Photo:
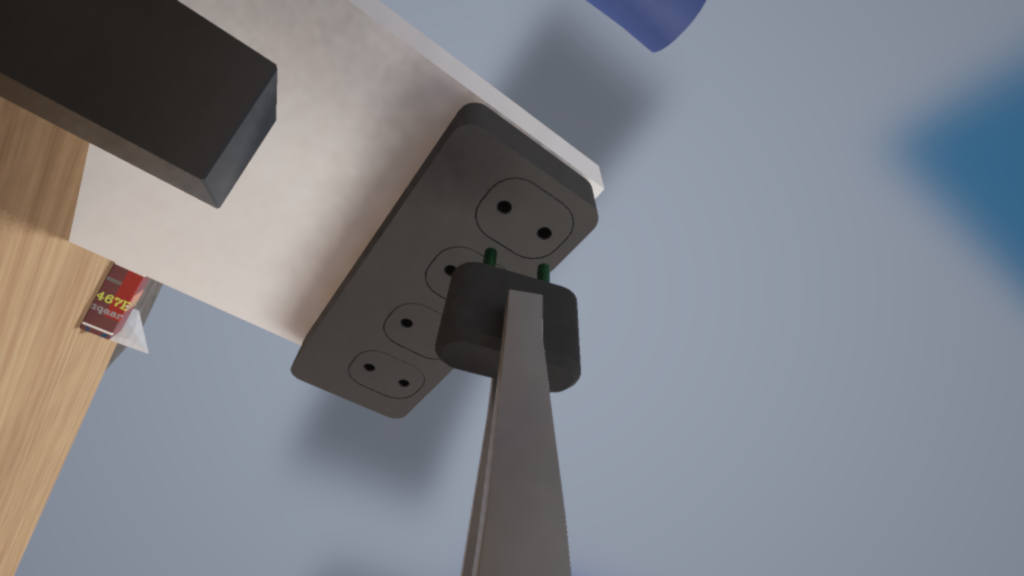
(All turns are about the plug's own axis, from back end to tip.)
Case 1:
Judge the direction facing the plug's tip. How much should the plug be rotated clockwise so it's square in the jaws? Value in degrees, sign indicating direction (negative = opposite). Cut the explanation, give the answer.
8.3
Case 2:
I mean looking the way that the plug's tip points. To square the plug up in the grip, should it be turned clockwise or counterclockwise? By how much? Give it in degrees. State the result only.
8.3 degrees counterclockwise
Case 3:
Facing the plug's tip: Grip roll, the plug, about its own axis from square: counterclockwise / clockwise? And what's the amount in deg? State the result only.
8.3 degrees counterclockwise
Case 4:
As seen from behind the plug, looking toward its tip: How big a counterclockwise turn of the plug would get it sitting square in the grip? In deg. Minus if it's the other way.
8.3
